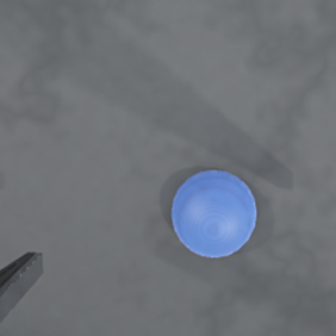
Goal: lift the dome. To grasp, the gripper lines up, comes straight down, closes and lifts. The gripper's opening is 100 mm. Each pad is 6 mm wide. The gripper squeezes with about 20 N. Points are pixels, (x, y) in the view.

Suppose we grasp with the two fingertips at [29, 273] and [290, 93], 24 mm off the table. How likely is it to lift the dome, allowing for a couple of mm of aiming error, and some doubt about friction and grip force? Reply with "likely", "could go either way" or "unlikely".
unlikely
